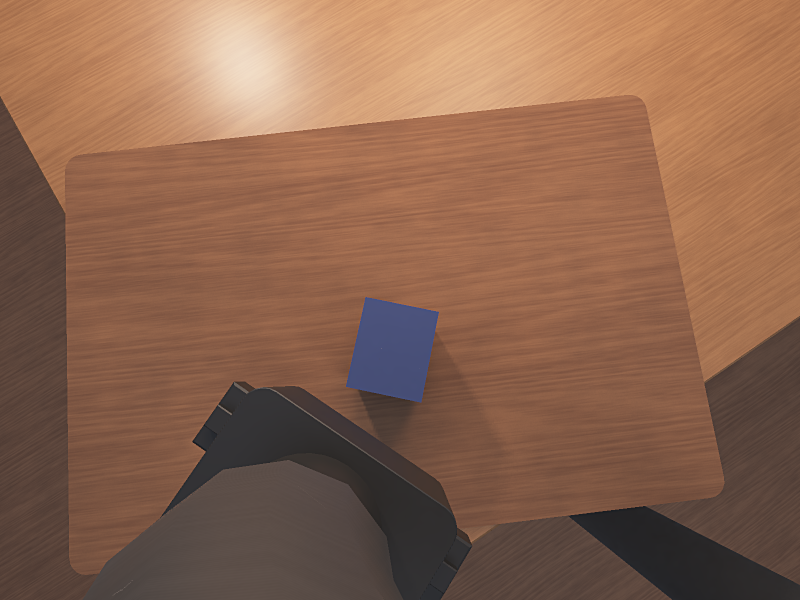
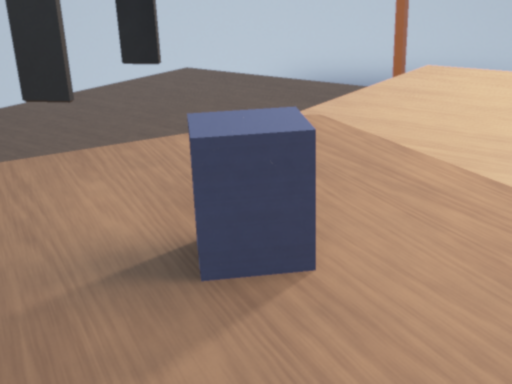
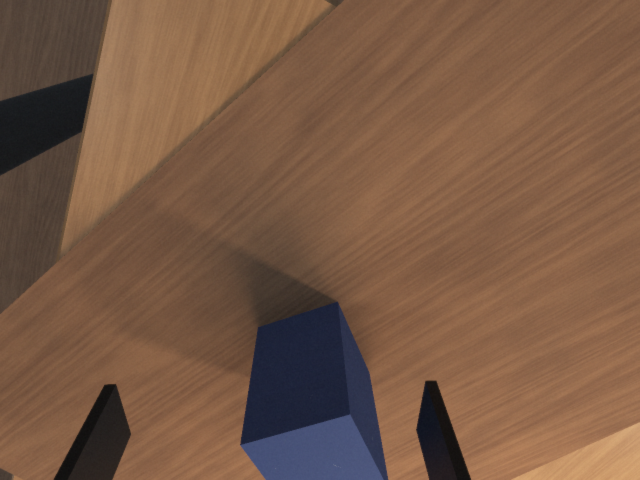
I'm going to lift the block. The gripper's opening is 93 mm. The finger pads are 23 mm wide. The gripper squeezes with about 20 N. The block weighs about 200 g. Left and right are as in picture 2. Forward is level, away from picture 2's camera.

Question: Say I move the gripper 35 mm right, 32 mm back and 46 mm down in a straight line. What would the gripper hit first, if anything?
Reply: The block
